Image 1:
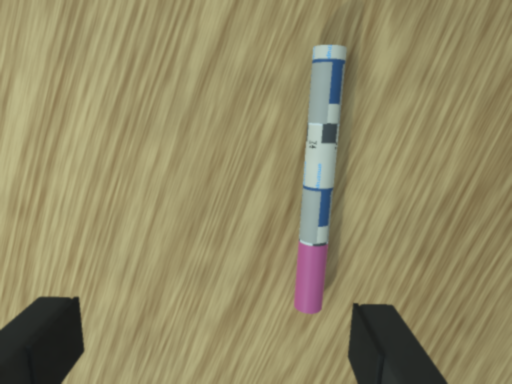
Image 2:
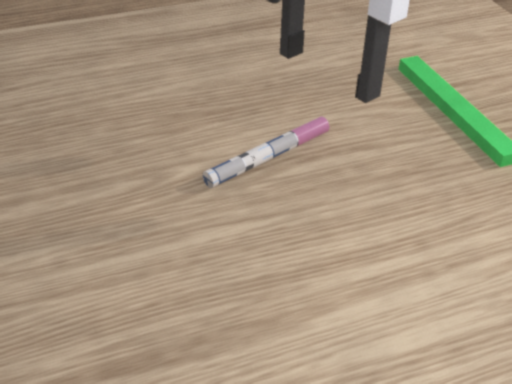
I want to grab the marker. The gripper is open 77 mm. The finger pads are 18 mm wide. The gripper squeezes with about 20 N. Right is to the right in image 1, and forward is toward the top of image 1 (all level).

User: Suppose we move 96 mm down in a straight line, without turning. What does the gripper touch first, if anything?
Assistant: The marker
